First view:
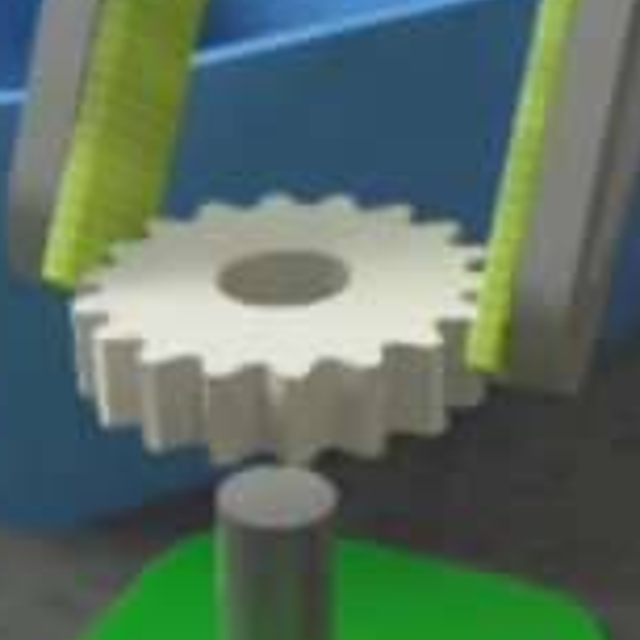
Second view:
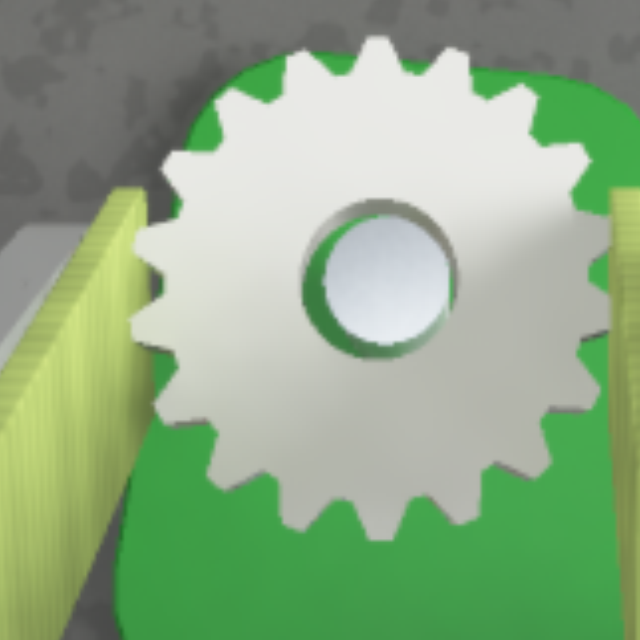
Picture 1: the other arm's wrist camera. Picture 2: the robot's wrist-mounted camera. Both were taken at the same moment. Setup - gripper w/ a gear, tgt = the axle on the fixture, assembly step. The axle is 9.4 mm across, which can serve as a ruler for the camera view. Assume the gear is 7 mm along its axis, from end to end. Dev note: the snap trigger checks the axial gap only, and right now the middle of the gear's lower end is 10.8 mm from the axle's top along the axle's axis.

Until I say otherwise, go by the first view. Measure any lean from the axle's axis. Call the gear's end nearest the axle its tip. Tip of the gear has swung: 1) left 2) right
2
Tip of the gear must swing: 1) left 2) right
1
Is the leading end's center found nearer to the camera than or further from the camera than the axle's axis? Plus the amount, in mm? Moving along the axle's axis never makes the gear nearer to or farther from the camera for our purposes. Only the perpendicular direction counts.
further, 2 mm
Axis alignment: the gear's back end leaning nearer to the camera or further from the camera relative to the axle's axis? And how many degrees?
further, 0.8 deg
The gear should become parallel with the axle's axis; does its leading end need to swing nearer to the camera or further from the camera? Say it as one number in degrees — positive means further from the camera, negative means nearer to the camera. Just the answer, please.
0.8
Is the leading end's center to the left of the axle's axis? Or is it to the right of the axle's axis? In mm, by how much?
right, 1 mm
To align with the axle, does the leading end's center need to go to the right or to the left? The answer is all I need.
left
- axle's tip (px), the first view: [276, 496]
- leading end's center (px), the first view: [288, 363]
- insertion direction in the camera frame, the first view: [0.00, 0.88, 0.47]
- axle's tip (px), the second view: [387, 279]
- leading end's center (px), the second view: [378, 290]
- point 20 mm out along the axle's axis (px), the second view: [376, 242]
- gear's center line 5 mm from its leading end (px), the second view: [378, 282]
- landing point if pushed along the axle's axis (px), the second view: [383, 306]
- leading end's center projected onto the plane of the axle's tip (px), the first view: [287, 483]
